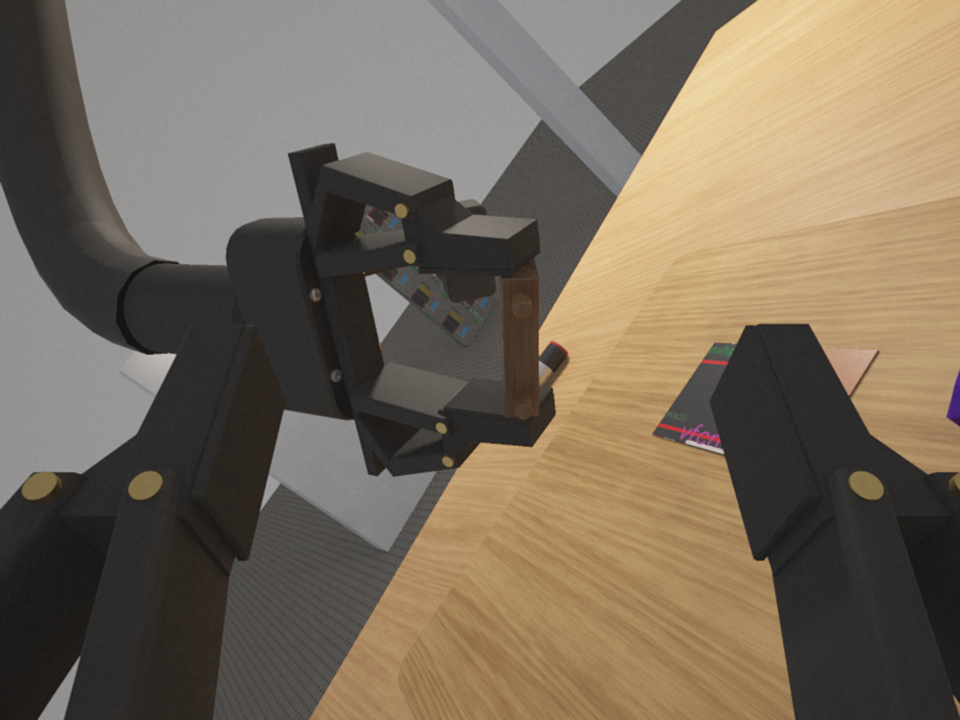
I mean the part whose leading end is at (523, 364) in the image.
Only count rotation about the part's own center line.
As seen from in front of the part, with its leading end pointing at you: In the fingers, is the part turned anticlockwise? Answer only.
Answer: No
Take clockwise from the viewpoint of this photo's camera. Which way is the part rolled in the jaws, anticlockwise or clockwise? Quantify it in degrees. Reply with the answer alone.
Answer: Clockwise, 5.1°
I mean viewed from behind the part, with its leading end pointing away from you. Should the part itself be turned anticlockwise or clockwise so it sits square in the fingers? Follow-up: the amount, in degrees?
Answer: Clockwise, 5.1°
